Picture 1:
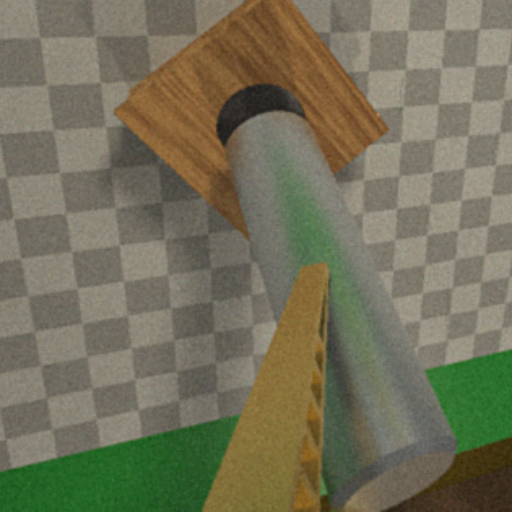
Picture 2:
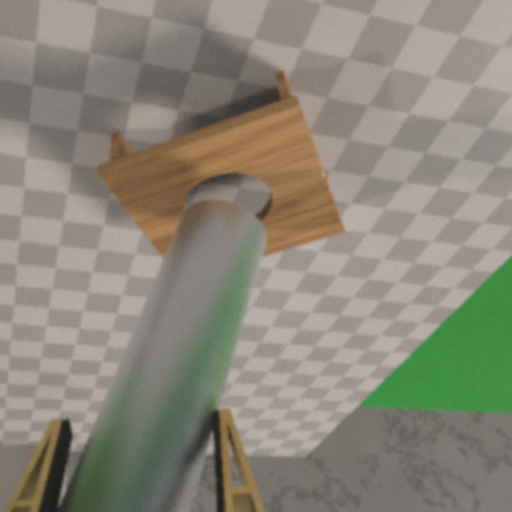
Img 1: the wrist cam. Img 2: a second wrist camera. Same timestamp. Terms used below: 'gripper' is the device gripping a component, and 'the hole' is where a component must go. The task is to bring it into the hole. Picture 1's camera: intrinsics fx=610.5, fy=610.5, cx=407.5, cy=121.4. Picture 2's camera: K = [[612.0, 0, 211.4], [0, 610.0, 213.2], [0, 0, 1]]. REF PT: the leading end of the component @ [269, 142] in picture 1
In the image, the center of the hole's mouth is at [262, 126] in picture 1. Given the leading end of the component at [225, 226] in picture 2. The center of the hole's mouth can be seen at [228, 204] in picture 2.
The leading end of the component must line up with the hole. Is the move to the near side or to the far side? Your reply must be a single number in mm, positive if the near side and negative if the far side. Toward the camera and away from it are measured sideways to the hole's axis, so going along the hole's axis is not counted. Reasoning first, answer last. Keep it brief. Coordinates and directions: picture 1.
Picture 1: tip at [269, 142], hole at [262, 126]
Picture 2: tip at [225, 226], hole at [228, 204]
Let g be the gap along the axis, d the offset away from picture 1's camera, and s the offset to the right in picture 1
s ≈ -0.2 mm
In picture 1 it looks 5.6 mm out along the axis: 0.38 g + 0.92 d = 5.6
In picture 2 it looks 7.1 mm out along the axis: 0.74 g - 0.01 d + 0.67 s = 7.1
Solving: g = 9.8 mm, d = 2.0 mm
Final answer: +2.0

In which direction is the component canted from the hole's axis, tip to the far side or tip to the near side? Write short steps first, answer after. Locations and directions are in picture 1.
If it were straight, the component would be seen about 24° from end-on
It's seen about 44° from end-on
Its back end leans 44 - 24 = 20° to the far side, so its tip points to the near side
Final answer: near side

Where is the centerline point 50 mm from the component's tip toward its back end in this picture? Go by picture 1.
[315, 262]

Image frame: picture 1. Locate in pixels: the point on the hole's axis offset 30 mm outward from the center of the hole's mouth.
[278, 161]

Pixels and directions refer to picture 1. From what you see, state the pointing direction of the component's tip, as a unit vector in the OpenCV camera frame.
[-0.40, -0.63, 0.67]

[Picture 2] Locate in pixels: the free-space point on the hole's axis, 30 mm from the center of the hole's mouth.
[238, 276]

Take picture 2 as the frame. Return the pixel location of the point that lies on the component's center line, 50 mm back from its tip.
[178, 359]

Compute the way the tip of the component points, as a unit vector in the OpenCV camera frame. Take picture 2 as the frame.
[0.27, -0.71, 0.65]

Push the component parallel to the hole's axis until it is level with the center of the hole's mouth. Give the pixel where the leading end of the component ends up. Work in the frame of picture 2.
[222, 204]

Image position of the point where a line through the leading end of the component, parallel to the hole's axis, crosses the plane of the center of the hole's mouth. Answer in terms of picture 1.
[264, 131]

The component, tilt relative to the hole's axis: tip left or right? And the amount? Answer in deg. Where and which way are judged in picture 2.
right, 20°

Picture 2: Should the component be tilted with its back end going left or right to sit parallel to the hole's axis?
right
